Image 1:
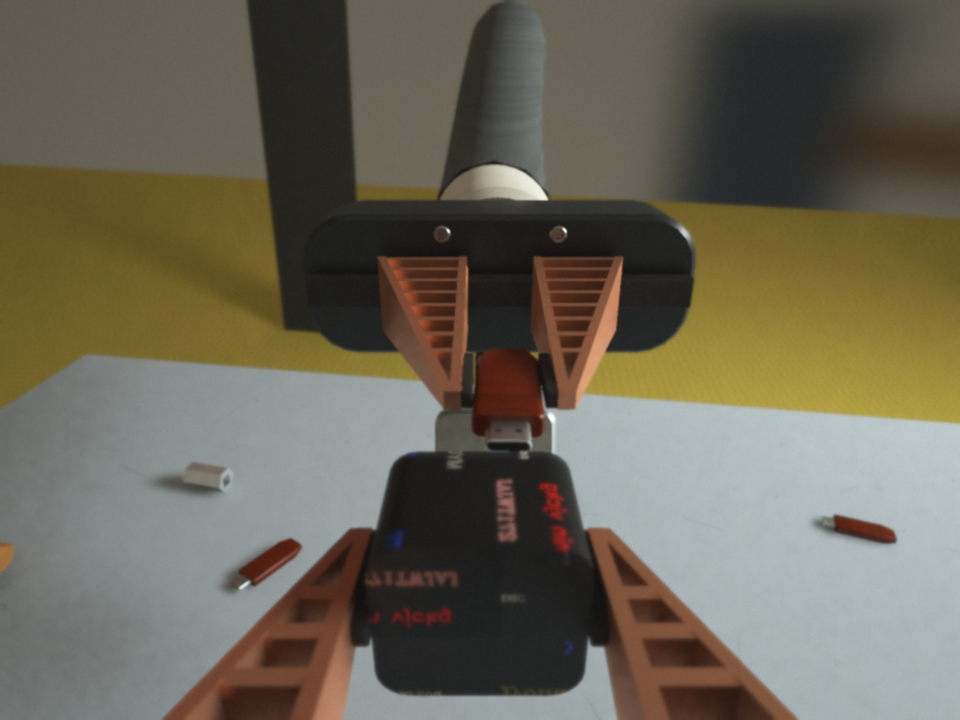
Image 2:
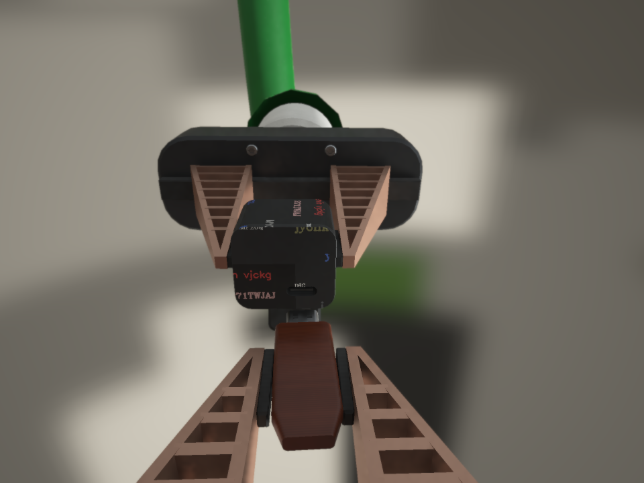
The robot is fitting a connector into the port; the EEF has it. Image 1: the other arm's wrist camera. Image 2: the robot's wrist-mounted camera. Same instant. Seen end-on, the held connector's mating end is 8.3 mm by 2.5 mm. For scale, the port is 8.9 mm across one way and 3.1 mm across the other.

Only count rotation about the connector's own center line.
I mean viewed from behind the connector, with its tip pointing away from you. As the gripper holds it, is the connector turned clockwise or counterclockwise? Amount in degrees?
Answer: 0 deg

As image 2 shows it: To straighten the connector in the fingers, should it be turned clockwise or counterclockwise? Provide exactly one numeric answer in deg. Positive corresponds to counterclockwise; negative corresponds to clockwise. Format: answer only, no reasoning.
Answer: 0

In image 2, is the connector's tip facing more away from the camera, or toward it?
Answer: Away

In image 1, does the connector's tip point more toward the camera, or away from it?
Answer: Toward
